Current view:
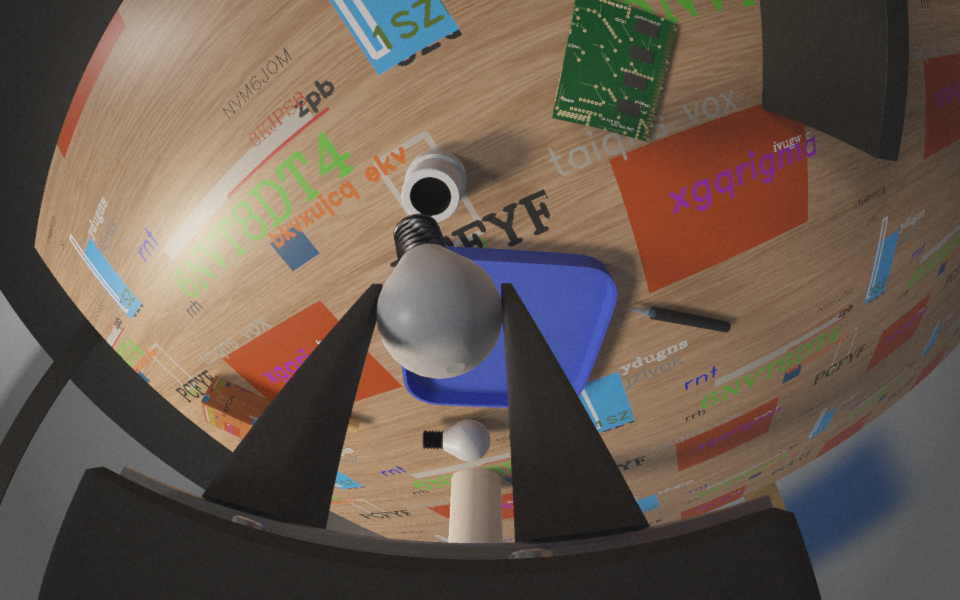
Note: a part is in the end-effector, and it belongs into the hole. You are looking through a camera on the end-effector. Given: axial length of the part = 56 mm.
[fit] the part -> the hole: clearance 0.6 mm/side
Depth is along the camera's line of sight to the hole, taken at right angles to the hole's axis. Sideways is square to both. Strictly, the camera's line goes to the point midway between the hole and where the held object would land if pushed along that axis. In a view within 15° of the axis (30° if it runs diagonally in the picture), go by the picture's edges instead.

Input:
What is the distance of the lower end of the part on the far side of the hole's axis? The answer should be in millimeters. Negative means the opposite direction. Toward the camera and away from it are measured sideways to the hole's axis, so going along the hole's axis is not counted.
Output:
0.7
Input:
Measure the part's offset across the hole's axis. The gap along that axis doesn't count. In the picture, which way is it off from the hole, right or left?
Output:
left
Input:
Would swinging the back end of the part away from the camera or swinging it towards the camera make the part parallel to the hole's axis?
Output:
towards
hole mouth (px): (430, 196)
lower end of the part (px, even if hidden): (416, 231)
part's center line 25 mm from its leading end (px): (430, 281)
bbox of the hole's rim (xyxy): [409, 177, 451, 215]
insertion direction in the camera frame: [0.00, -0.61, 0.80]
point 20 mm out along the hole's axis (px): (424, 215)
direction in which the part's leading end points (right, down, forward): [-0.29, -0.74, 0.60]
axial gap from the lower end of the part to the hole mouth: 33.4 mm
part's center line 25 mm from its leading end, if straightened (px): (403, 269)
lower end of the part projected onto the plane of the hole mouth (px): (428, 197)
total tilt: 22 degrees
